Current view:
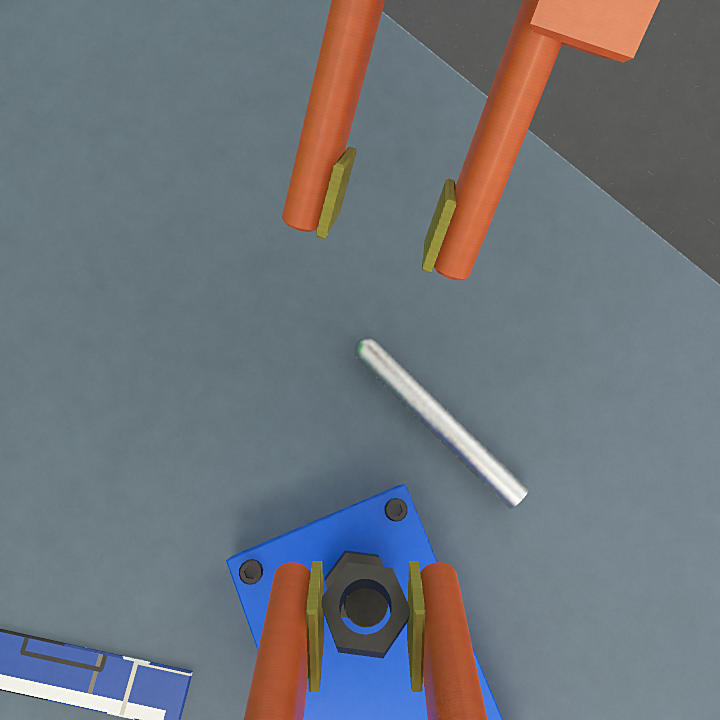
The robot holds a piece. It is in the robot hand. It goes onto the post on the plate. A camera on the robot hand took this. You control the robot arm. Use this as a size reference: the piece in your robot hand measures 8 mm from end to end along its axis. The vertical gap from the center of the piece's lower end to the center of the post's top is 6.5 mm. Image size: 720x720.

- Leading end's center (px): x=365, y=614
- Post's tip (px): x=366, y=604
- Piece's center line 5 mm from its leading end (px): x=365, y=609
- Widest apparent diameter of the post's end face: 46 px
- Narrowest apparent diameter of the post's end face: 43 px
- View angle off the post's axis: 10°
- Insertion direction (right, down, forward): [-0.07, 0.22, 0.97]
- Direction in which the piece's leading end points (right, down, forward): [0.00, 0.54, 0.84]
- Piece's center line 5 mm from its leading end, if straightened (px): x=367, y=618
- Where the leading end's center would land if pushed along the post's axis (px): x=363, y=608
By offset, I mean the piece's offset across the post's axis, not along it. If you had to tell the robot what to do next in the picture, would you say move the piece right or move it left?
I'd say move it right.
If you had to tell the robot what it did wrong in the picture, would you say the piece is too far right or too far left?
I'd say it's too far left.
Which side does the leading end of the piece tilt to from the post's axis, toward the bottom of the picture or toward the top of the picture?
Down
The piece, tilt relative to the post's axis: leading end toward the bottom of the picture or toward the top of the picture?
Down
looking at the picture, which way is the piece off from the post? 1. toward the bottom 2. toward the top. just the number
1
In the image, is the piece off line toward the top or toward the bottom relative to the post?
Toward the bottom
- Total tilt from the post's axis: 20°
